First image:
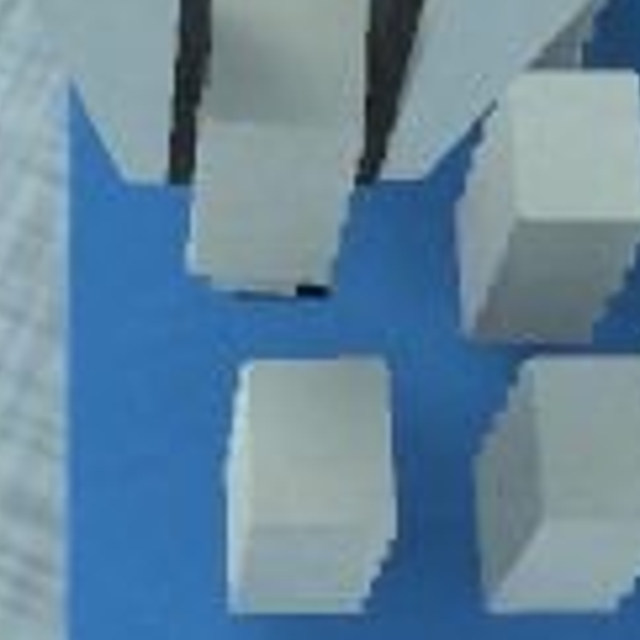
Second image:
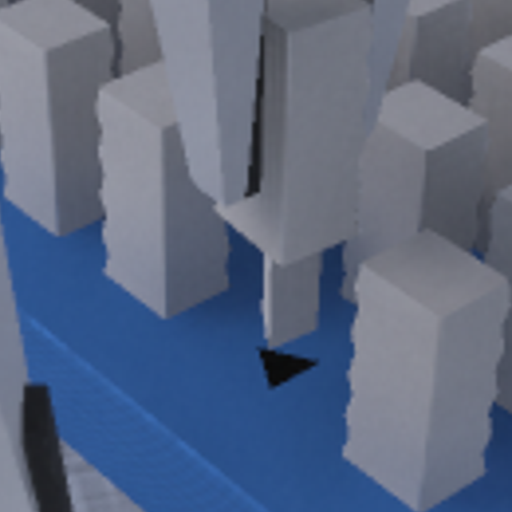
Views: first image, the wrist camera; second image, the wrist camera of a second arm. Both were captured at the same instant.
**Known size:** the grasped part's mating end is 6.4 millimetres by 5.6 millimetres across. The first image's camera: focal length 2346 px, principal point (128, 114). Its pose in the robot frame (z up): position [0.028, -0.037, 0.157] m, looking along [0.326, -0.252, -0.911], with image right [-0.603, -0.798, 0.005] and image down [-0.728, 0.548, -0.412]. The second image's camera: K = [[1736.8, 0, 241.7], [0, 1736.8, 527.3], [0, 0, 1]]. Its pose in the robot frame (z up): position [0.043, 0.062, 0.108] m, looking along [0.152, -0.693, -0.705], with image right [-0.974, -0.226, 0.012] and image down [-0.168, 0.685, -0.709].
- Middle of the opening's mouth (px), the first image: (283, 273)
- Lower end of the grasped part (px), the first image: (253, 270)
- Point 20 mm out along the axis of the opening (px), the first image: (301, 174)
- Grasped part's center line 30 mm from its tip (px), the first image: (278, 104)
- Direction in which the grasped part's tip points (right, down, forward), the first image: [-0.01, 0.41, 0.91]
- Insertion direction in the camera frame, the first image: [-0.01, 0.41, 0.91]
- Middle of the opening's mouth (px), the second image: (283, 366)
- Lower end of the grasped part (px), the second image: (282, 331)
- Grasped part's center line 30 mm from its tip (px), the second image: (291, 83)
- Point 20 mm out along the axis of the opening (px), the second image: (288, 217)
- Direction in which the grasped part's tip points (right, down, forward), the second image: [-0.01, 0.71, 0.70]
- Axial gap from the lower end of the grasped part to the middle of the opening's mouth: 8 mm
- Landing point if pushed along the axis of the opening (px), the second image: (280, 389)
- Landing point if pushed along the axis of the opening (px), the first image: (248, 307)
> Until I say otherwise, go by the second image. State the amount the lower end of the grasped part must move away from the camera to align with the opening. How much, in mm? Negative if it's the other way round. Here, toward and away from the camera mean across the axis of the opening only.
4
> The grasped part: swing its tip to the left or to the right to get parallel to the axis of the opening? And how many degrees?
0.0°
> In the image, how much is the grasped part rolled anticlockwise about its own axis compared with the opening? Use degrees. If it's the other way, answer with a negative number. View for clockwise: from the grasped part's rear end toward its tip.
-5.3
